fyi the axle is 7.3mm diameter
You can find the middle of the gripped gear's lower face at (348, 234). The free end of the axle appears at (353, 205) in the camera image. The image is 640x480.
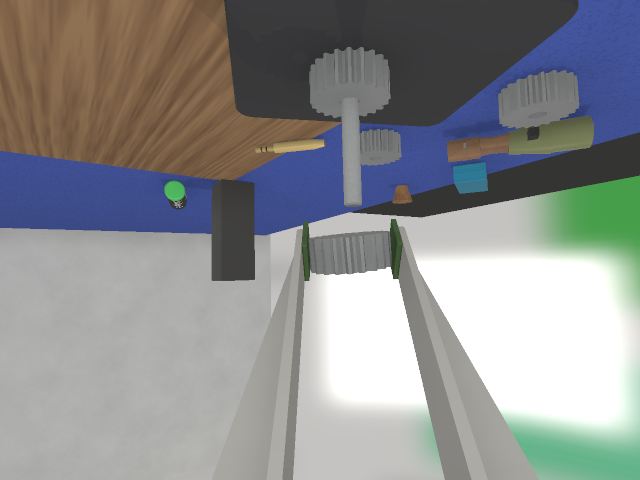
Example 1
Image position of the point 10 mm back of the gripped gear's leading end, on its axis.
(350, 259)
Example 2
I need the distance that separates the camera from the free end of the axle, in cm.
14.9 cm
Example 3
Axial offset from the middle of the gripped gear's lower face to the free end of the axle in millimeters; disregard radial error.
12 mm
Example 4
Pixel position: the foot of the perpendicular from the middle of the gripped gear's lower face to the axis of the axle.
(353, 234)
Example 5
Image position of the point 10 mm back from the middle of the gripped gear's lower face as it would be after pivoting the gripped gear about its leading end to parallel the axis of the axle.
(348, 259)
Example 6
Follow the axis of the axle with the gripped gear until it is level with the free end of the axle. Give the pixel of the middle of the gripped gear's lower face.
(347, 206)
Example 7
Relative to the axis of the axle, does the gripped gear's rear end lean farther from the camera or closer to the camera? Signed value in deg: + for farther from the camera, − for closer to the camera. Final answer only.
9
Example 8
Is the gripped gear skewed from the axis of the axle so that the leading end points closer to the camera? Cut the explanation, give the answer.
yes
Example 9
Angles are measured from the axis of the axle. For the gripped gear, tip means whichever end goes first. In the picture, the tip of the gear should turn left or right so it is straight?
right
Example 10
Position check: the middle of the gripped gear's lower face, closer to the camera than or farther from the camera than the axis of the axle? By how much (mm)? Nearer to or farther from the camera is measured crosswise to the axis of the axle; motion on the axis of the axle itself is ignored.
Hard to tell from this view: somewhere between 3 mm closer and 7 mm farther. A closer look or another angle would help.
